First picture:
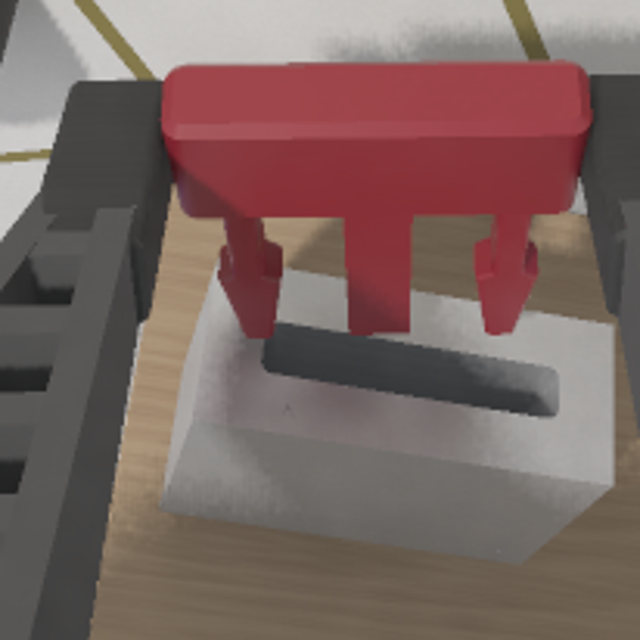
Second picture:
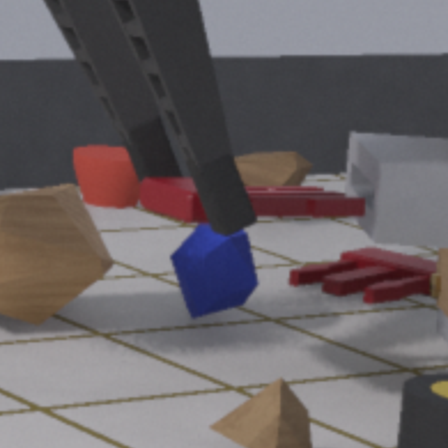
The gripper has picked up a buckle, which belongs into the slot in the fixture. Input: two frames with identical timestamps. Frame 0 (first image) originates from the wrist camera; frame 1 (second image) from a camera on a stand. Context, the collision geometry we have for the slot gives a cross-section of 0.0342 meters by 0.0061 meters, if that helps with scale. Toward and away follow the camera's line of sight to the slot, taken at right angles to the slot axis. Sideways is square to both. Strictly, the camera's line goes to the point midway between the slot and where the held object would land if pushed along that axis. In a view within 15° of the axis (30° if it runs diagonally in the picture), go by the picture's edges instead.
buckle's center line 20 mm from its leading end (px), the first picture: [378, 232]
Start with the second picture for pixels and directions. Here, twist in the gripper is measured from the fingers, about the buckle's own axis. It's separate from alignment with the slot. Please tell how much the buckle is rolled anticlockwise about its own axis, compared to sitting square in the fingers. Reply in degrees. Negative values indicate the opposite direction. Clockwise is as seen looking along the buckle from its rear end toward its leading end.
0
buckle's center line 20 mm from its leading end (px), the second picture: [264, 201]
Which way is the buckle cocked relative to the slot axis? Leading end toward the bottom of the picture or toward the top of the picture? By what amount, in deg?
up, 3°
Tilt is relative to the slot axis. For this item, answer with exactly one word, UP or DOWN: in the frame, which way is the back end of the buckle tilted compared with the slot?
DOWN
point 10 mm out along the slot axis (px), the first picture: [435, 337]
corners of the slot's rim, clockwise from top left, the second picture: [351, 161], [375, 186], [372, 211], [349, 185]
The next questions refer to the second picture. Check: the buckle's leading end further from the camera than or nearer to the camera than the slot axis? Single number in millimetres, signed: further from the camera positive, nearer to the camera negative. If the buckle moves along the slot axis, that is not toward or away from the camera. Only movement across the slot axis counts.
-4.9
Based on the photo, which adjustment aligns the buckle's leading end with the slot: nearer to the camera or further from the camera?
further
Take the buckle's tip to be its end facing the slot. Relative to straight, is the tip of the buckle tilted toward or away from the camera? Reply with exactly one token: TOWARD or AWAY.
AWAY
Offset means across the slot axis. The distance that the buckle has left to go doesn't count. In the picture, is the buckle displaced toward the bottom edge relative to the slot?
Yes
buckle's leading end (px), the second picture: [341, 201]
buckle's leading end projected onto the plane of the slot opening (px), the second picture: [364, 203]
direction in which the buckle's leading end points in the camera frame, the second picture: [0.95, 0.00, 0.32]
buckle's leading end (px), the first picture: [378, 316]
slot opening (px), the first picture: [413, 370]
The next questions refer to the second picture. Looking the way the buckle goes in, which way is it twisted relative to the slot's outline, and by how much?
Counterclockwise, 6°
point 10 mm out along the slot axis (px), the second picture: [321, 183]
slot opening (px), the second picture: [362, 186]
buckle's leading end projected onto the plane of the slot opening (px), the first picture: [368, 335]
